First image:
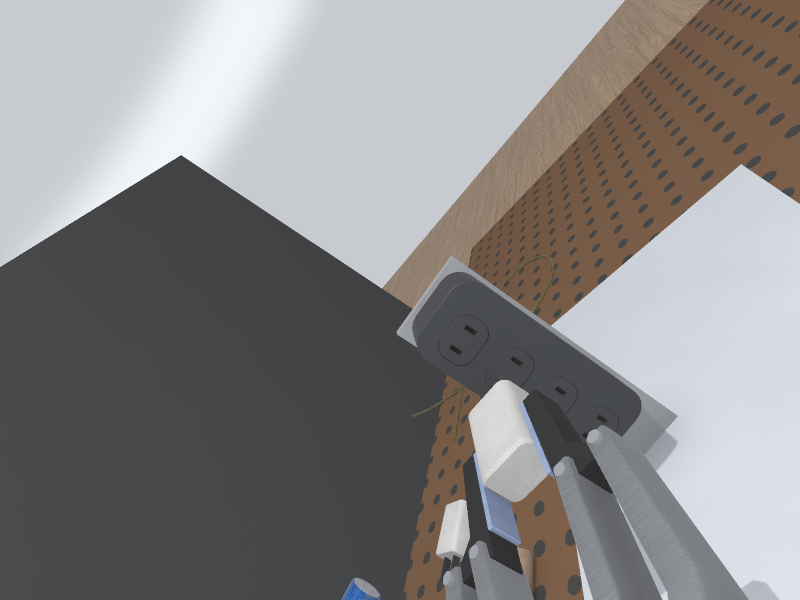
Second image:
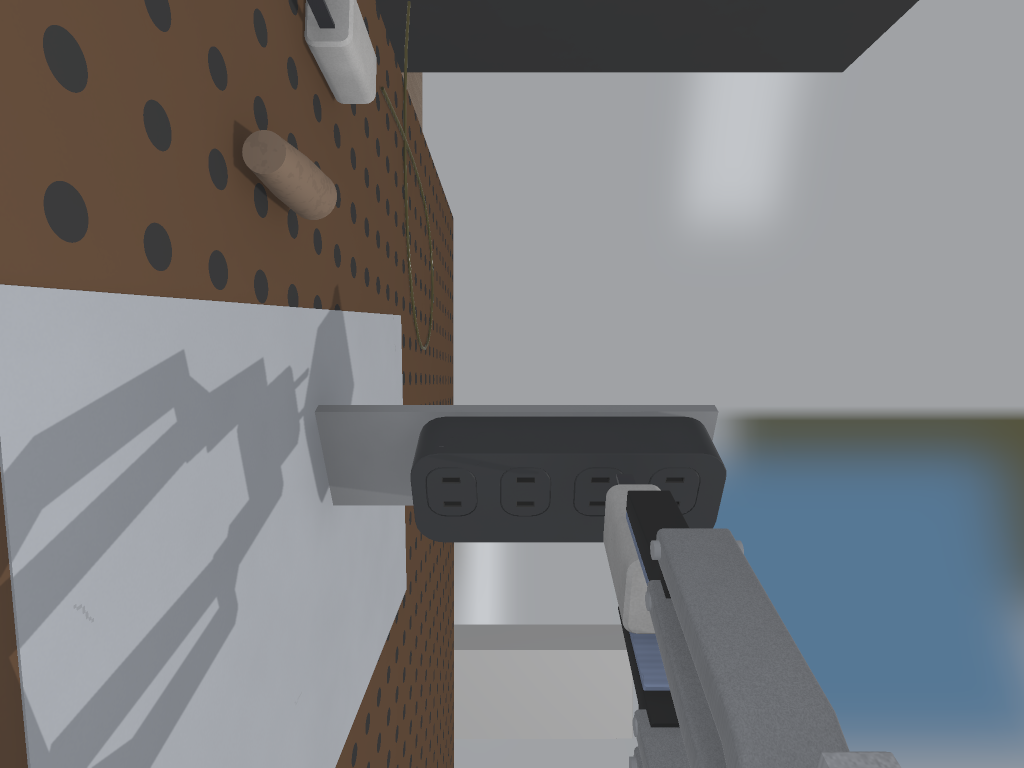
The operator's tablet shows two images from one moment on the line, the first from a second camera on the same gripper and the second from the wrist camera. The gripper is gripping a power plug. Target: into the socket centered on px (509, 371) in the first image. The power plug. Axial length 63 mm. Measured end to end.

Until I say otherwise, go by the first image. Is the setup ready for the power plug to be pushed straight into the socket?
No. Swing the power plug's rear end 5 degrees right and 7 degrees up in the image, pivoting on its leading end. Move the power plug 11.6 mm right and 3.5 mm up in the image. Then guide it straight in.
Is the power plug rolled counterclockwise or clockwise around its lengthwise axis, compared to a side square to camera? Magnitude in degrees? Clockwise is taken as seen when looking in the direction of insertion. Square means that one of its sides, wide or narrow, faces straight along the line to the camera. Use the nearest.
35 degrees counterclockwise
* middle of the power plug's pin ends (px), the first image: [492, 386]
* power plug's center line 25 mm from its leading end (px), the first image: [502, 414]
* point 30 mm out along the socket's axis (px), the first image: [529, 396]
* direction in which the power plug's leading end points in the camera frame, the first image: [0.00, -0.36, 0.93]
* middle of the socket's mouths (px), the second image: [599, 492]
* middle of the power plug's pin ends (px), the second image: [622, 489]
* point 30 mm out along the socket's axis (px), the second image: [609, 545]
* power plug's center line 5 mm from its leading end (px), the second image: [625, 495]
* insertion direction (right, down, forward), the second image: [0.00, -0.50, 0.87]
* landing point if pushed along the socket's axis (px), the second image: [619, 474]
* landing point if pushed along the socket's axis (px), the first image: [487, 378]
